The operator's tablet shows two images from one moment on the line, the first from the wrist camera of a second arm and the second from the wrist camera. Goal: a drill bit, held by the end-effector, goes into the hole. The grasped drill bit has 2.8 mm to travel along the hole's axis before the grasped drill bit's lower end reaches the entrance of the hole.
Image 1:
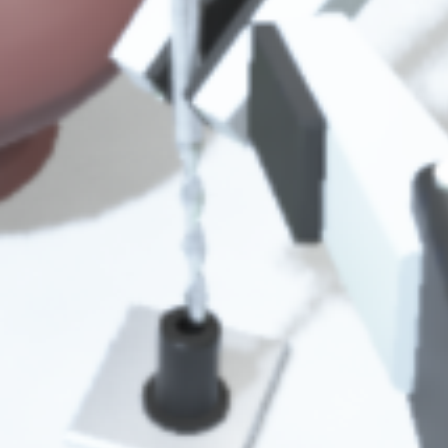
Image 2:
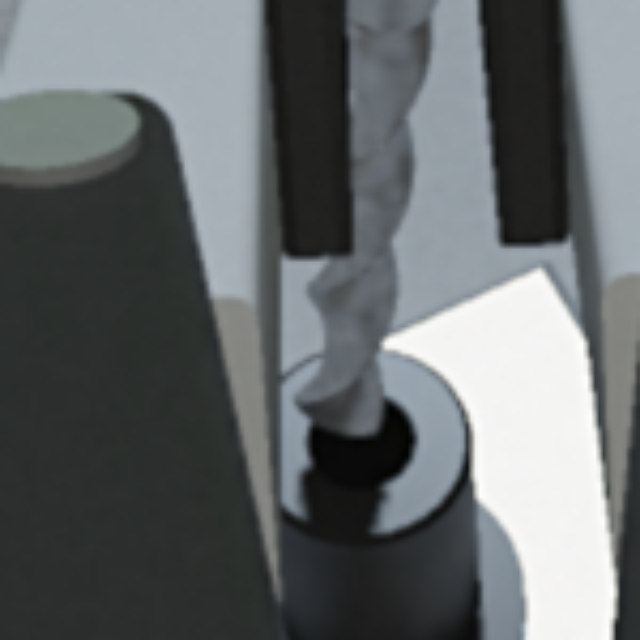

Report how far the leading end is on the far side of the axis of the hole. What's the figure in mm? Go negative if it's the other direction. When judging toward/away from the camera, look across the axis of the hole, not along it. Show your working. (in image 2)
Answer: Image 2: leading end at [336, 412], hole at [361, 440]
Image 1: leading end at [196, 313], hole at [190, 324]
Let g be the gap along the axis, d the offset away from image 2's camera, and s the offset to the right in image 2
s ≈ -0.9 mm
In image 2 it looks 1.2 mm out along the axis: 0.45 g + 0.89 d = 1.2
In image 1 it looks 1.6 mm out along the axis: 0.7 g - 0.57 d + 0.42 s = 1.6
Solving: g = 2.8 mm, d = -0.1 mm
Answer: -0.1

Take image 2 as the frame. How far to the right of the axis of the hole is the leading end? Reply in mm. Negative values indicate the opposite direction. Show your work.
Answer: Leading end at [336, 412], hole at [361, 440]
Gap along the axis ≈ 2.8 mm
Pushed straight in, it lands at [340, 444]
Its miss has a component of 21.6 px left
Scale that way ≈ 24.74 px/mm
Offset = 21.6 / 24.74 = 0.9 mm
Answer: -0.9

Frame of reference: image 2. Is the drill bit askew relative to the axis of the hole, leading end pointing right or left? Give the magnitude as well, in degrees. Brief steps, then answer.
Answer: Leading end at [336, 412]
20 mm back along its center line: [367, 157]
If it were straight, that would be at [312, 159]
The difference has a component of 55.5 px right
At about 27.65 px/mm, that's 55.5 / 27.65 = 2.0 mm
Its top leans asin(2.0 / 20) = 6° that way, so its leading end points left
Answer: left, 6°
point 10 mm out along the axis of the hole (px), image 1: [193, 274]
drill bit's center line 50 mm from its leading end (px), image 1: [184, 16]
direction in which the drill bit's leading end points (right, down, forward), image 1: [0.12, 0.78, 0.62]
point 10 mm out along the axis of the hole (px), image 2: [350, 323]
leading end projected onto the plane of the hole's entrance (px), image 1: [195, 327]
